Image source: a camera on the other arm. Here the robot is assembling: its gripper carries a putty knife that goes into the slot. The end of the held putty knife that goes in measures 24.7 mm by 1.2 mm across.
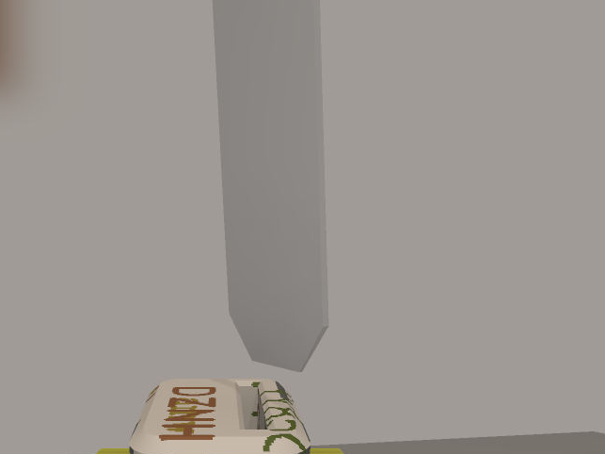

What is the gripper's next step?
Tilt the putty knife's tail end 3° to the right, pivoting on its tip. Twist it 34° clockwise, as seen from its tail end. Move the putty knife 4.0 mm to the left and 1.5 mm away from the viewer. Then push it straight in.
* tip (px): [275, 365]
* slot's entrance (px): [252, 401]
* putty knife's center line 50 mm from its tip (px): [262, 52]
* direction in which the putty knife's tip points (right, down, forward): [0.06, 0.99, 0.15]
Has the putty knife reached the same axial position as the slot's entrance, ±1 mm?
no
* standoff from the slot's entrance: 6.8 mm
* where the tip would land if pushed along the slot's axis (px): [275, 404]
